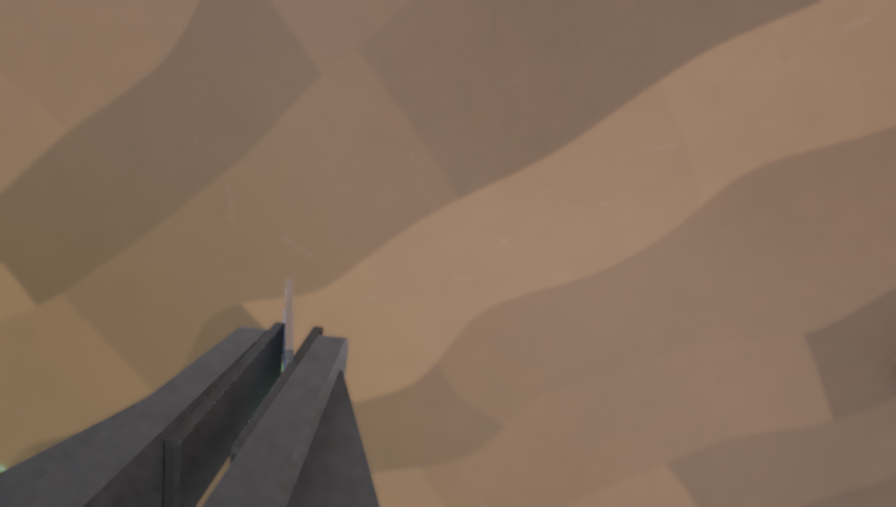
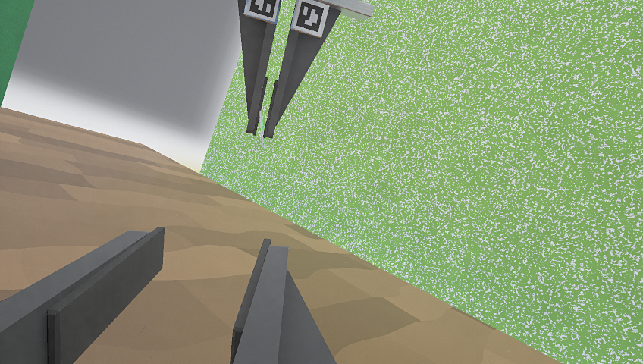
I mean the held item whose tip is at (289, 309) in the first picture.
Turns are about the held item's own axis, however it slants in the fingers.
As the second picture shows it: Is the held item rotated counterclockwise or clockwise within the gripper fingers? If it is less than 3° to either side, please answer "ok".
Counterclockwise
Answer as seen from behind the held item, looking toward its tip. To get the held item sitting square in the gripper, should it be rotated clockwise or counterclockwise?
Counterclockwise
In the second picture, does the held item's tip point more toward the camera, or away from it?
Toward
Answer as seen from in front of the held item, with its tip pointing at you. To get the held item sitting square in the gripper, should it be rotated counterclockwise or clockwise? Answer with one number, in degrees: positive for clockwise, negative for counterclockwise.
16
